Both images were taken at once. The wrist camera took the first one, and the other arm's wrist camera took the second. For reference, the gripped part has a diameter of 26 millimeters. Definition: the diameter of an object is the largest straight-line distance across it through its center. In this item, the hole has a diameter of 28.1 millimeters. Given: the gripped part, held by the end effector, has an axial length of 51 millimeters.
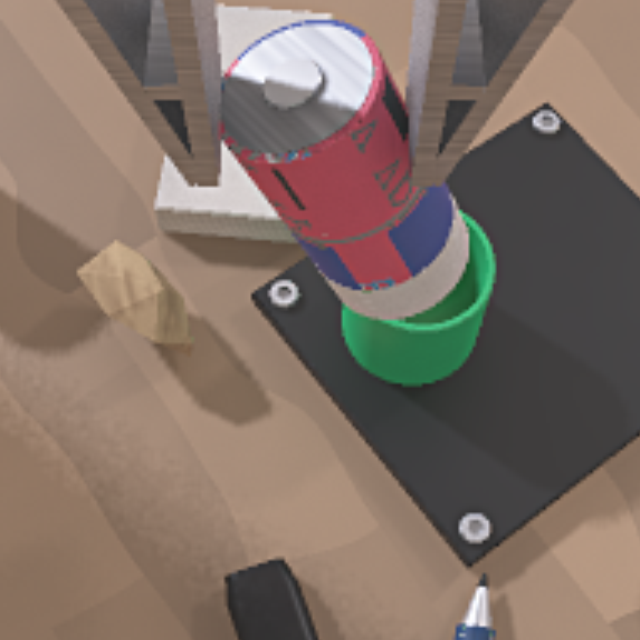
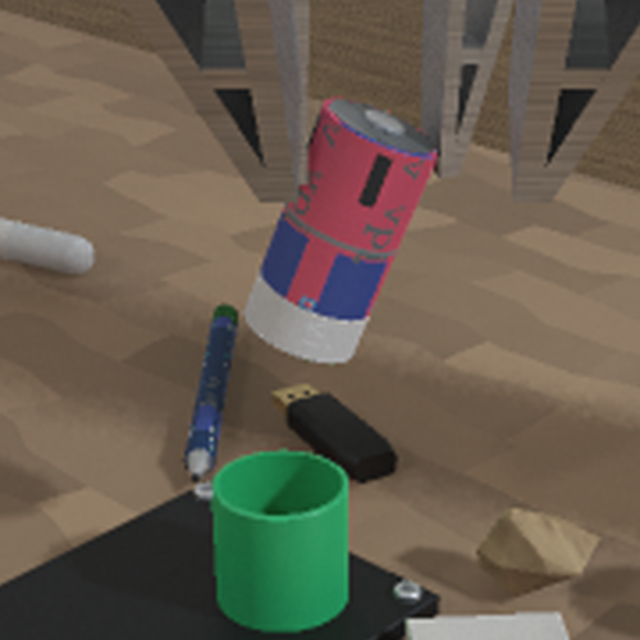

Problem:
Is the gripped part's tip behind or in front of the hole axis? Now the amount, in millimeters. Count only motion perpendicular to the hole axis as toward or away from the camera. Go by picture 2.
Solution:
behind, 14.6 mm
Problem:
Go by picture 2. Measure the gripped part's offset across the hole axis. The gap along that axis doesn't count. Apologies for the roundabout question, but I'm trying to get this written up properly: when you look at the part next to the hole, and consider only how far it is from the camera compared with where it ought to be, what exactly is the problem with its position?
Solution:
It's too far from the camera
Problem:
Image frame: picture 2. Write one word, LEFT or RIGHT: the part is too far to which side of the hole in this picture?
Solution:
RIGHT
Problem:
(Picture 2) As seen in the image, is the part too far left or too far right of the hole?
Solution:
Too far right
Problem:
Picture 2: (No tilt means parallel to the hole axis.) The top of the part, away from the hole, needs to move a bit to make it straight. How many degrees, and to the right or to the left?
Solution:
21° to the left
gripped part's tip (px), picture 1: (398, 255)
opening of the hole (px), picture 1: (420, 262)
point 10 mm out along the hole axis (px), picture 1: (425, 240)
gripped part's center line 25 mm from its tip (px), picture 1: (352, 179)
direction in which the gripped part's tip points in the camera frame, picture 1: [0.35, 0.35, 0.87]
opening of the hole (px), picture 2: (280, 482)
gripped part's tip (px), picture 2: (298, 333)
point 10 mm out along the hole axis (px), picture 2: (279, 443)
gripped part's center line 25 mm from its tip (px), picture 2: (339, 233)
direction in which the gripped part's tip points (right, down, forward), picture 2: [-0.38, 0.79, 0.48]
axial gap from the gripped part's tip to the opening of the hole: 30.0 mm
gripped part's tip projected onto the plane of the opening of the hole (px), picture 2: (300, 451)
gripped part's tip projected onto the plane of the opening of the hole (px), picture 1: (389, 323)
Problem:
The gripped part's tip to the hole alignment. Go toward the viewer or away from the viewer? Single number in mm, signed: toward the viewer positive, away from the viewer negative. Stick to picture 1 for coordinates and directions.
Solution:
-14.8
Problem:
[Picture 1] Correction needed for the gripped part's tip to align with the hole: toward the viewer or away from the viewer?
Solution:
away
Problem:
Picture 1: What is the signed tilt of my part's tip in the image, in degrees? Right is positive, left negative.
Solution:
21°
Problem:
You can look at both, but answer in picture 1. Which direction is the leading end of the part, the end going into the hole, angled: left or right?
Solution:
right
